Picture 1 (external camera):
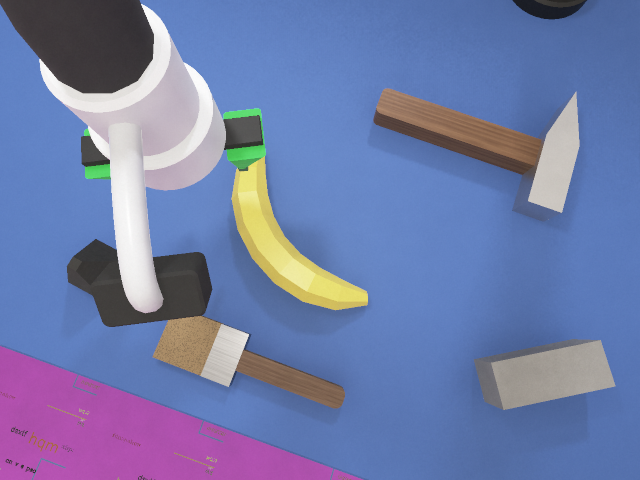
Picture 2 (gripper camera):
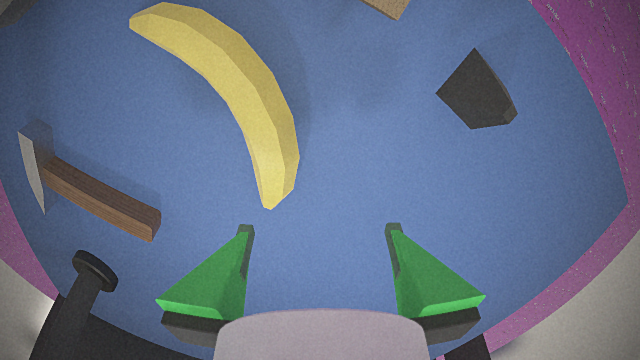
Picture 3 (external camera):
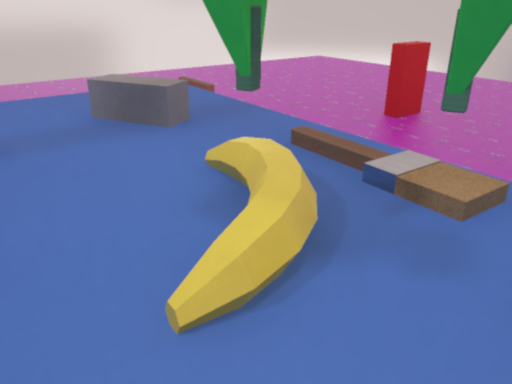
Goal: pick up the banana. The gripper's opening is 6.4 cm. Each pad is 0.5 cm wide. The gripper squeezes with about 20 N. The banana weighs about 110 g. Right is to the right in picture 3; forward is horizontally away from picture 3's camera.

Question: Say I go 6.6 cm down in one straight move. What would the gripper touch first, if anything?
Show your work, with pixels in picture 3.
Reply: Path of the gripper's tip: (341, 98) to (327, 263)
Height above the table: 8.0 cm to 1.3 cm
After 5.2 cm, a finger hits the banana at (247, 207).
Answer: The banana
